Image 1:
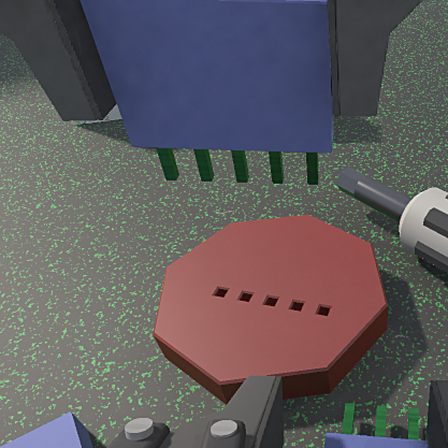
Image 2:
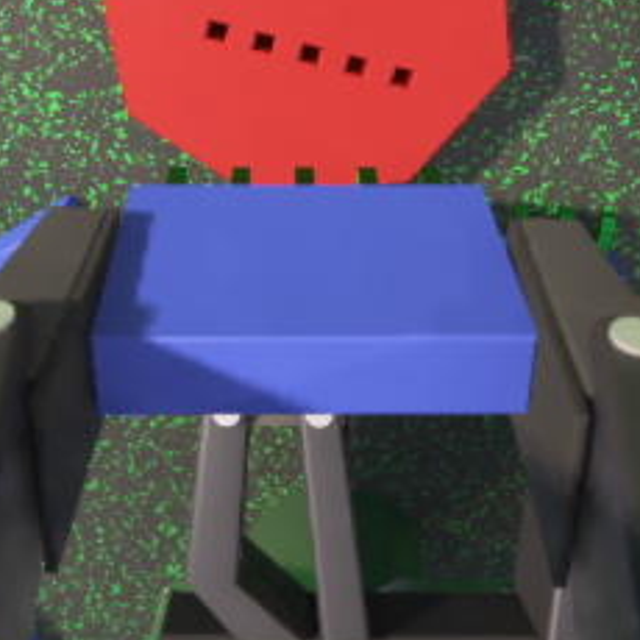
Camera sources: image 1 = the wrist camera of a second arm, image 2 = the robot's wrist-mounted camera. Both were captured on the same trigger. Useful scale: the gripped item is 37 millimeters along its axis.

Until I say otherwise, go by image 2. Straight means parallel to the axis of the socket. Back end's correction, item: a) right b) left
b

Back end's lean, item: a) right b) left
a

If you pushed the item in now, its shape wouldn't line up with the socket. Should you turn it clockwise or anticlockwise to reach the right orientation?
Turn it clockwise.

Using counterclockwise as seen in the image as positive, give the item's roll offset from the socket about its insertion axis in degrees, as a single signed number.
14

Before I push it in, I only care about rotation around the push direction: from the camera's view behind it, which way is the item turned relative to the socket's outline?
Counterclockwise
